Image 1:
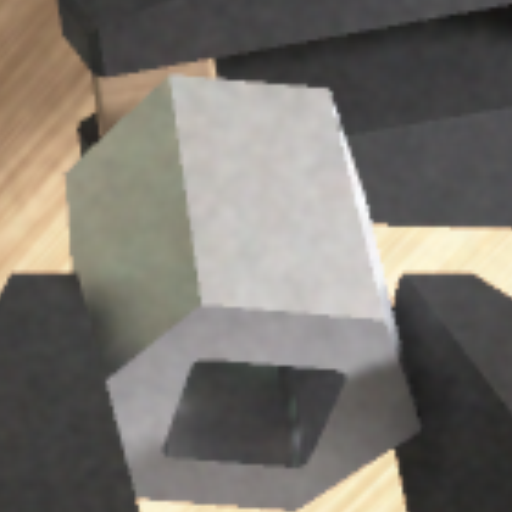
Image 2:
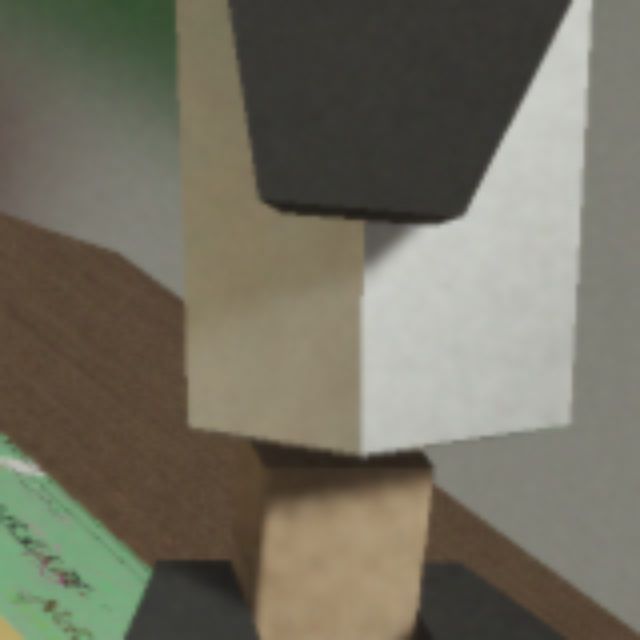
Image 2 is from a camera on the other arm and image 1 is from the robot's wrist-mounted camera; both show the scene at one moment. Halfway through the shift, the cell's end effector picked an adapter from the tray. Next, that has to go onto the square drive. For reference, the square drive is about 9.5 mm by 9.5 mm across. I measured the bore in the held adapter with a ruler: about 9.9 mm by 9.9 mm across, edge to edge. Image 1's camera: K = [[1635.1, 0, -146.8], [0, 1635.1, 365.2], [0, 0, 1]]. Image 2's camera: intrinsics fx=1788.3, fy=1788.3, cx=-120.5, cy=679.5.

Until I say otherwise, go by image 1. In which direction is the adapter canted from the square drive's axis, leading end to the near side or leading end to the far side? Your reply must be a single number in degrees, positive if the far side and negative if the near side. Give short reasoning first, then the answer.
If it were straight, the adapter would be seen about 38° from end-on
It's seen about 42° from end-on
Its back end leans 42 - 38 = 4° to the far side, so its leading end points to the near side
=> -4
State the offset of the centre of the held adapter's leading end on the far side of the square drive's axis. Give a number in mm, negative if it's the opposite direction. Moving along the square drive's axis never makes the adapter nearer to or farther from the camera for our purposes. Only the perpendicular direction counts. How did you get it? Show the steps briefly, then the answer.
Image 1: leading end at [215, 183], square drive at [170, 183]
Image 2: leading end at [381, 405], square drive at [333, 444]
Let g be the gap along the axis, d the offset away from image 1's camera, and s the offset to the right in image 1
s ≈ 3.2 mm
In image 1 it looks 0.6 mm out along the axis: 0.6 g + 0.8 d - 0.02 s = 0.6
In image 2 it looks 2.3 mm out along the axis: 0.96 g - 0.08 d - 0.26 s = 2.3
Solving: g = 3.1 mm, d = -1.5 mm
=> -1.5
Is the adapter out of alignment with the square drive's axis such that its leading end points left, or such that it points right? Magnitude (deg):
right, 2°
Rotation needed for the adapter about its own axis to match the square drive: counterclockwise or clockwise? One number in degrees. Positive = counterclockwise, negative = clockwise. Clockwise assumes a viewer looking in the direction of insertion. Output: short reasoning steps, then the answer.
Across its leading end, its midline runs from [74, 171] to [355, 195]
Matched to the square drive, that would run from [73, 203] to [361, 162]
So it's rolled about 18° clockwise
=> 18
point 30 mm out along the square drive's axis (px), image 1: [223, 467]
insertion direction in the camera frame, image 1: [0.03, -0.68, 0.73]
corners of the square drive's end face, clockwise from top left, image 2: [238, 422], [397, 422], [437, 469], [264, 468]
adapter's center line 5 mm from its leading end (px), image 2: [382, 314]
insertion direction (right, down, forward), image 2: [0.00, 0.92, 0.40]
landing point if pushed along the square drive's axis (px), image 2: [375, 460]
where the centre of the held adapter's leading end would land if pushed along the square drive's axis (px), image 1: [209, 158]
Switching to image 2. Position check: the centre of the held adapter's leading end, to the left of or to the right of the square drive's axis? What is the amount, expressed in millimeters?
right, 2.4 mm
